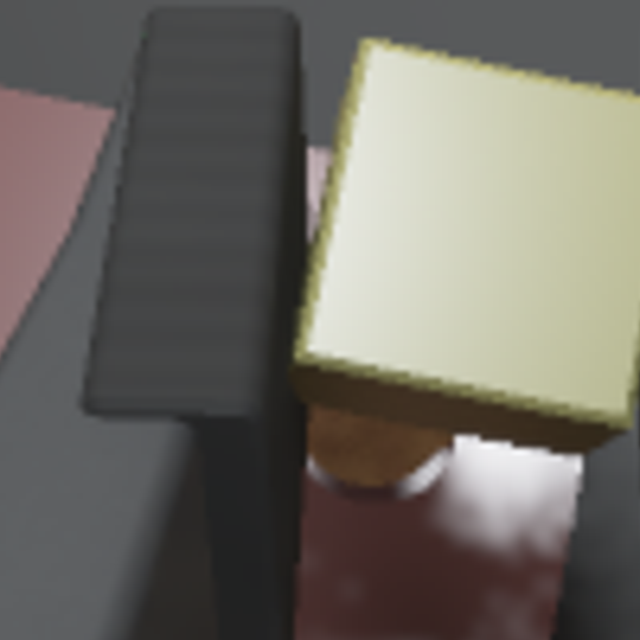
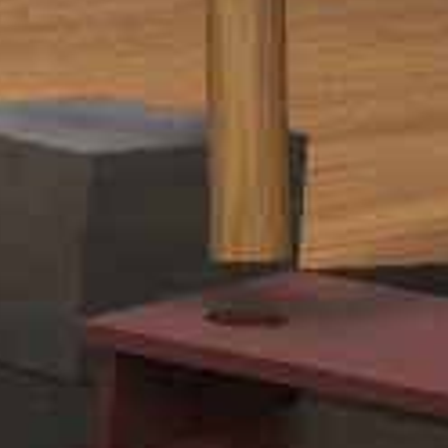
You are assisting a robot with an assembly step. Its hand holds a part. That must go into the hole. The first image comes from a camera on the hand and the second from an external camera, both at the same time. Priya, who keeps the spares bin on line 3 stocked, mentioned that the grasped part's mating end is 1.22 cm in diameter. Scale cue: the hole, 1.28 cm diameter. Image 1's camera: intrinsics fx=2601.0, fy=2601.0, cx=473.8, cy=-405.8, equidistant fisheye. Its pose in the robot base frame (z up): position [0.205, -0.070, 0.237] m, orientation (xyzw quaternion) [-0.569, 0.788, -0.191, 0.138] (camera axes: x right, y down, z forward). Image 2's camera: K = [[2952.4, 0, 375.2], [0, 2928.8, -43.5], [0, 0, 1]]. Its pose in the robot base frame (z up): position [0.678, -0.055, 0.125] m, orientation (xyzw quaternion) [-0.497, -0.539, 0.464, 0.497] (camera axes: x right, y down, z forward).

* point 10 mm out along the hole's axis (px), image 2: [250, 254]
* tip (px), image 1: [370, 404]
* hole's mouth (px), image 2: [246, 319]
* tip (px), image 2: [250, 258]
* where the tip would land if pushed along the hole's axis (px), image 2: [246, 319]
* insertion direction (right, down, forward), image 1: [0.00, 0.46, 0.89]
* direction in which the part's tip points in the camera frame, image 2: [0.02, 1.00, -0.01]
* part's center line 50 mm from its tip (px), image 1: [443, 304]
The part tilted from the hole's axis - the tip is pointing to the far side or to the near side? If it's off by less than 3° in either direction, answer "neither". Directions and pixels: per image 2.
near side
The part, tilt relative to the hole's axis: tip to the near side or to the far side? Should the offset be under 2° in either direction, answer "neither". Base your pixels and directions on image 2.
near side
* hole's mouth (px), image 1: [375, 423]
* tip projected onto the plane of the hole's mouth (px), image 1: [375, 424]
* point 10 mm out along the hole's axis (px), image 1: [370, 402]
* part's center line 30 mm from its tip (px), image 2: [246, 60]
